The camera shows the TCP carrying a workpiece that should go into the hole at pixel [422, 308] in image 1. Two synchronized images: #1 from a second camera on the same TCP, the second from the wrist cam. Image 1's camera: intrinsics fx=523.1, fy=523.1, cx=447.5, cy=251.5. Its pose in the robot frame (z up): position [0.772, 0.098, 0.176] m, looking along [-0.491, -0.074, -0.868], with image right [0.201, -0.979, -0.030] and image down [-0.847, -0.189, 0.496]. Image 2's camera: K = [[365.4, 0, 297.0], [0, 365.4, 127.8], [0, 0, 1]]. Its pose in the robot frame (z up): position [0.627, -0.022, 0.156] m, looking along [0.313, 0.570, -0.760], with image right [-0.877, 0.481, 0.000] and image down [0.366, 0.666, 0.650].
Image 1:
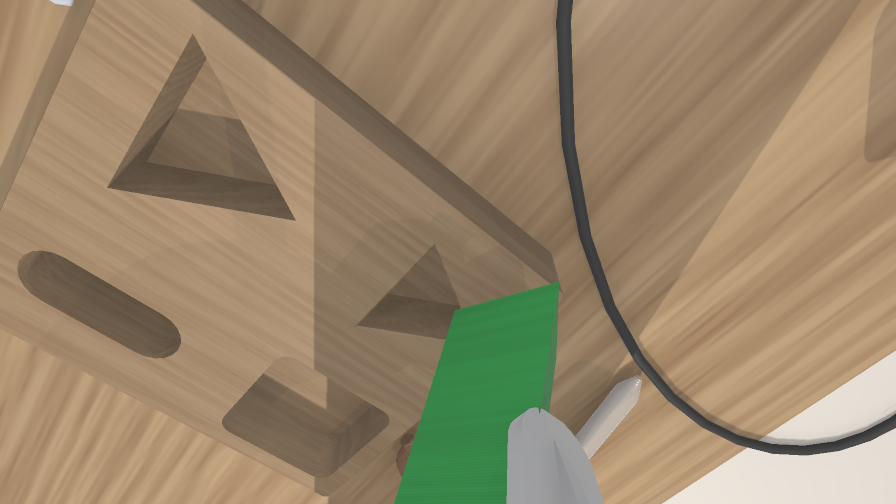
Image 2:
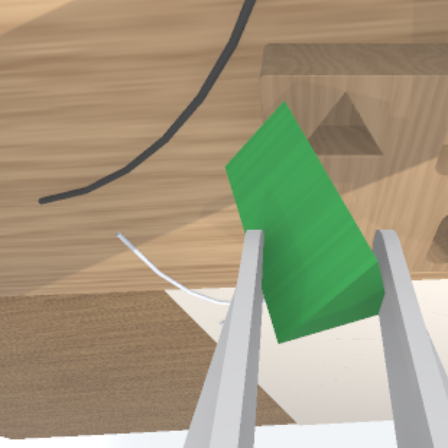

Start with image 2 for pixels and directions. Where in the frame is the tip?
(273, 144)

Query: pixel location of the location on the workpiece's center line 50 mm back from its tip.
(322, 250)

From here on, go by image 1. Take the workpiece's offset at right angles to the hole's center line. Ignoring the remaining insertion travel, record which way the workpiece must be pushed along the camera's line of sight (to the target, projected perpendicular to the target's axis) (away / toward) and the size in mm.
Away, 12.0 mm

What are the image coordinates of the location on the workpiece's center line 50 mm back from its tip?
(489, 485)

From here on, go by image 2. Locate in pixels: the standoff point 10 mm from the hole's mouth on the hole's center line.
(343, 152)

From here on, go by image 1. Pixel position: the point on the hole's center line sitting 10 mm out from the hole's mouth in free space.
(419, 326)

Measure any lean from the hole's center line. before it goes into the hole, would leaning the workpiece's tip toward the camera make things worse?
yes

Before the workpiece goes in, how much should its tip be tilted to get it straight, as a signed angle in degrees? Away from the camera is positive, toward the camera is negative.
+16°

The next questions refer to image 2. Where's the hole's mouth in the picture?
(341, 137)

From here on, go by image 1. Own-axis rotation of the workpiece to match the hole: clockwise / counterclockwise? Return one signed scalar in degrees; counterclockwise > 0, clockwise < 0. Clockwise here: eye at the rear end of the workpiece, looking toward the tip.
15

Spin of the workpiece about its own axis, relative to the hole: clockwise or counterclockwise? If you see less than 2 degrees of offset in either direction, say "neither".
Clockwise

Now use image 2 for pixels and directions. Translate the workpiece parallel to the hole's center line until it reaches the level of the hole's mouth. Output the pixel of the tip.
(275, 110)

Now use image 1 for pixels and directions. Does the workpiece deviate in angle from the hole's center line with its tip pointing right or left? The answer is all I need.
Right

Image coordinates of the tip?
(522, 318)

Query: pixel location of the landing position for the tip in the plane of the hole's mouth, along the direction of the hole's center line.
(516, 279)

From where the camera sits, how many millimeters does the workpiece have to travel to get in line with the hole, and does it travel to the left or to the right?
32.1 mm, to the left

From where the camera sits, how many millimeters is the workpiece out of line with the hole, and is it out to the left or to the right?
32.1 mm, to the right
